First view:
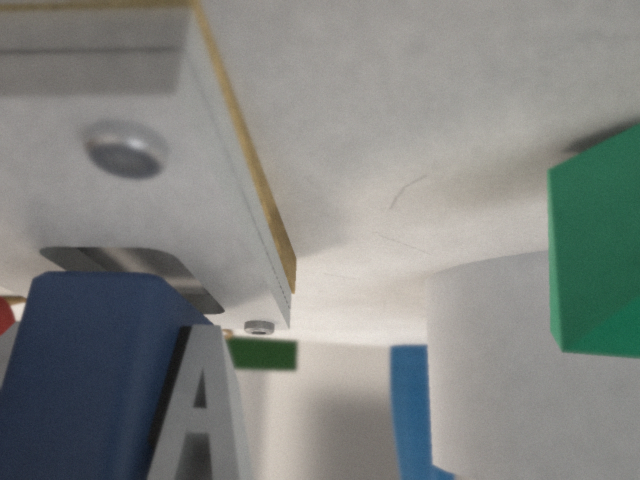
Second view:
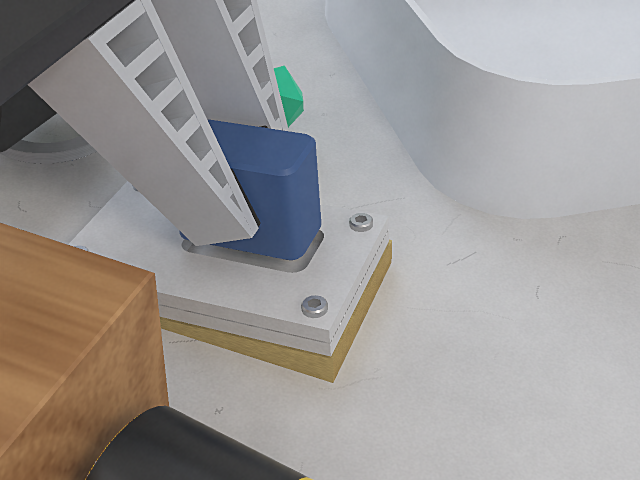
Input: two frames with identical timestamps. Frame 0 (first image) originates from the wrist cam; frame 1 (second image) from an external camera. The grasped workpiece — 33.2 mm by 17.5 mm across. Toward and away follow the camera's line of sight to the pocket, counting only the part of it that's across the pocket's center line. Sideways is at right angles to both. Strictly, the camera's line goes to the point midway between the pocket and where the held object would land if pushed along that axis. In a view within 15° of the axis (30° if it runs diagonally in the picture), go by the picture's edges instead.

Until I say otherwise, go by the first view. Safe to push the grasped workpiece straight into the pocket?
Yes. It's lined up and straight, so slide it straight in.

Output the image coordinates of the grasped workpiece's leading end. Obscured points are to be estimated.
(143, 304)

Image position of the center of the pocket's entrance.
(148, 287)

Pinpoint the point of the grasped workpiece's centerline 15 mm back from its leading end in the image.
(124, 408)

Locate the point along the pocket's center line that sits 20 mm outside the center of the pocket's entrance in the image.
(123, 425)

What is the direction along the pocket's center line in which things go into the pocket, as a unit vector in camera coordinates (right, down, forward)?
[0.03, -0.92, 0.40]

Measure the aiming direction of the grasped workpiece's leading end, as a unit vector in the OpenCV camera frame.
[0.03, -0.91, 0.40]

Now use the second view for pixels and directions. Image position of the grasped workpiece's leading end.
(251, 231)

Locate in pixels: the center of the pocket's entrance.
(252, 240)

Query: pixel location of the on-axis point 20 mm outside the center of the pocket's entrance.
(244, 173)

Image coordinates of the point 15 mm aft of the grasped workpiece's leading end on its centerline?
(244, 181)

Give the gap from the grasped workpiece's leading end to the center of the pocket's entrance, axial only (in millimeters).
2.8

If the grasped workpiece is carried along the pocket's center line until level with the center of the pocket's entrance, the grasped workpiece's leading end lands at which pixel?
(252, 240)

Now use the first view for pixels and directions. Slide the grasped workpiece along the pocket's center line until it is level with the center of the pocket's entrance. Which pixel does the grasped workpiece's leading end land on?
(147, 287)

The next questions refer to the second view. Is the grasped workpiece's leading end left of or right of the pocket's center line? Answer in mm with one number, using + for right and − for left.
-0.2

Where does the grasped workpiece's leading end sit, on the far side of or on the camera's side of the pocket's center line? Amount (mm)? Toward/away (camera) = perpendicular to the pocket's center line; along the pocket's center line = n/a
0.1 mm to the camera's side
